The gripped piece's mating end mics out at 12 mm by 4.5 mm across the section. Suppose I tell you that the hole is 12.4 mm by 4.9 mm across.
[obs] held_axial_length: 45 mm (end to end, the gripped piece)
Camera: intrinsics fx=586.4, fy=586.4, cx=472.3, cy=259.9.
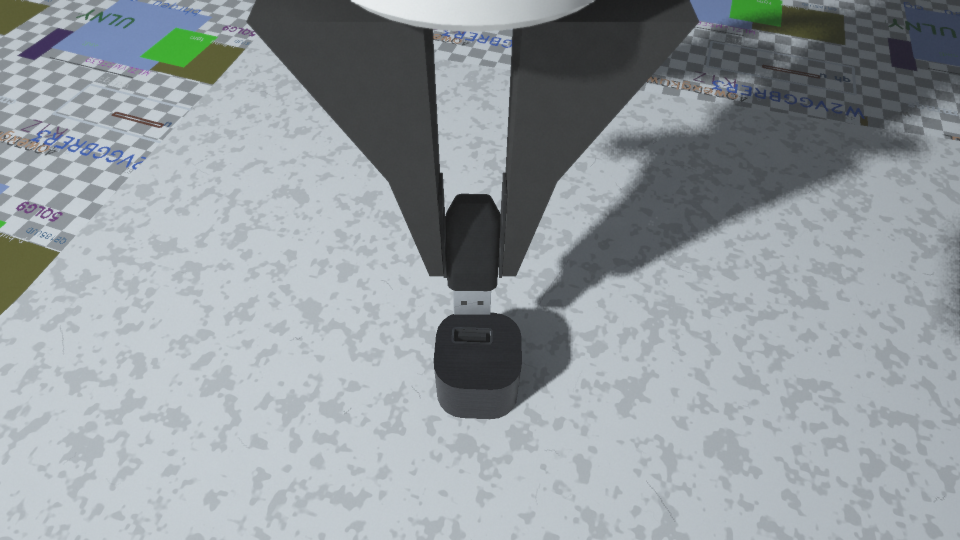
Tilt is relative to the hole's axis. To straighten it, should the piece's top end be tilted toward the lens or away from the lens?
Toward the lens, 11 degrees.

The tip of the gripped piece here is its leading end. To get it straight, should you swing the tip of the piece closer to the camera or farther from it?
farther

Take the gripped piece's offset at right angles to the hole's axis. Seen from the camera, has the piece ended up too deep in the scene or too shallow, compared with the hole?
Too deep

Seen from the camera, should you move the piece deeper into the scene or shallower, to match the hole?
Shallower
